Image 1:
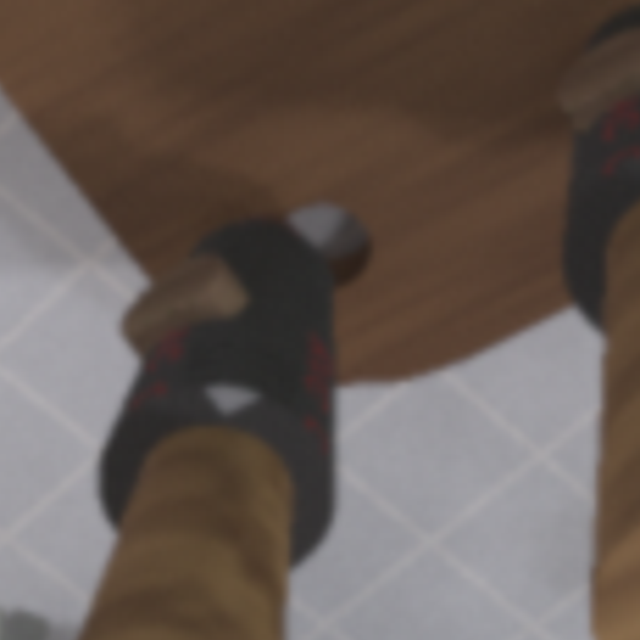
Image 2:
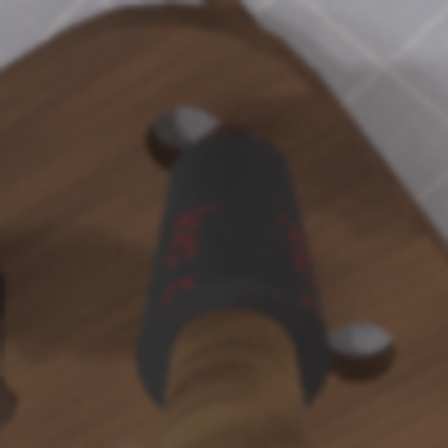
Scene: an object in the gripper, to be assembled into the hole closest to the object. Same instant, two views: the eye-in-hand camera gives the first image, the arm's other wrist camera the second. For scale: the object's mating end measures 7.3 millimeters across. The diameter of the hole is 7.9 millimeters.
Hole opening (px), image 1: [323, 248]
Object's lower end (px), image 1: [265, 251]
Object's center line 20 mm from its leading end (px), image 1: [237, 388]
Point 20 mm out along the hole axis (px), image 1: [312, 388]
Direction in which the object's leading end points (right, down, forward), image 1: [0.08, -0.56, 0.82]
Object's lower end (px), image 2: [230, 153]
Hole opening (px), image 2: [185, 142]
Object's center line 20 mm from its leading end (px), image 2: [232, 271]
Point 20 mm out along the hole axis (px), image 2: [172, 255]
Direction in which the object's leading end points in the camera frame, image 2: [-0.08, -0.61, 0.79]
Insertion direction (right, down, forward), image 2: [-0.03, -0.60, 0.80]
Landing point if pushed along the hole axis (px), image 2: [231, 145]
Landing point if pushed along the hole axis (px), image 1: [266, 241]
